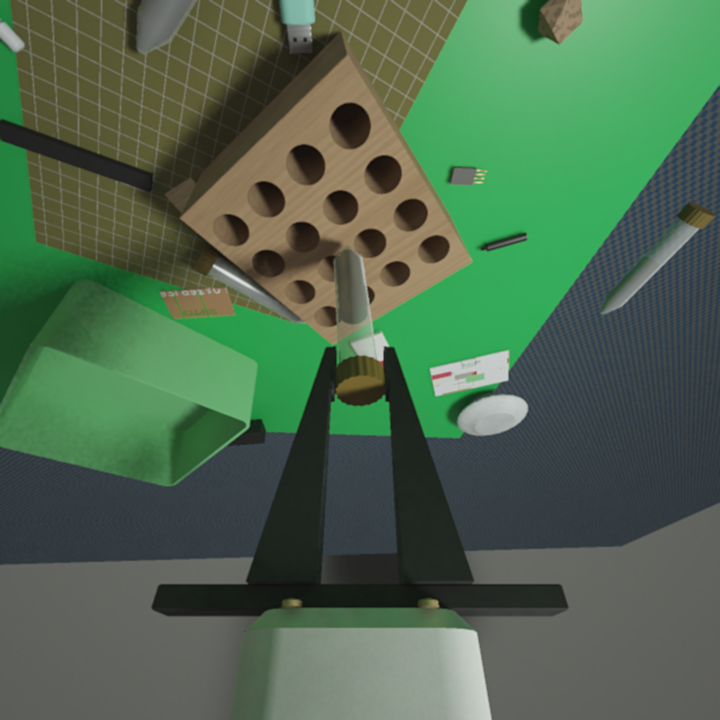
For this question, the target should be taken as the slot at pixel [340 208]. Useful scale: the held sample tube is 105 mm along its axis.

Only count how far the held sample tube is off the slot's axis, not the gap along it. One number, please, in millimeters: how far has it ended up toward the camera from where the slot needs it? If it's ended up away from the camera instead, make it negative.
-21.2 mm

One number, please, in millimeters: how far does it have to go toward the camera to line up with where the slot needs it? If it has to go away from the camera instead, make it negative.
+21.2 mm

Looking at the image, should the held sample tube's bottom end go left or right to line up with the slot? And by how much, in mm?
left, 1.3 mm

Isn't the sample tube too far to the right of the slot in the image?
Yes

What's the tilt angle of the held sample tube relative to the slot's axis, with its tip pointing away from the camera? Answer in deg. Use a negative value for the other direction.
0
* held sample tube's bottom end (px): (346, 248)
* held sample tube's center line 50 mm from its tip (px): (352, 302)
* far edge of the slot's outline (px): (342, 224)
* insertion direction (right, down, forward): [-0.08, -0.74, 0.67]
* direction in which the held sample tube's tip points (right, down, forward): [-0.08, -0.74, 0.67]
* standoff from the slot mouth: 6.6 mm
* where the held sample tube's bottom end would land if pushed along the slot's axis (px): (346, 242)
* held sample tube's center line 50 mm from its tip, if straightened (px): (352, 302)
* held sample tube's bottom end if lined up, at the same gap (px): (341, 213)
